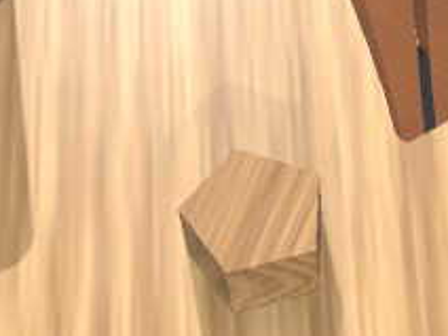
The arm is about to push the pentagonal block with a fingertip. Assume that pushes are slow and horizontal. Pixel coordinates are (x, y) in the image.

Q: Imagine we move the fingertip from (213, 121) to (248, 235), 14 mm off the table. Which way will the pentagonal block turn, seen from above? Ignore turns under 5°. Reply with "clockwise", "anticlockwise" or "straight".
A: straight
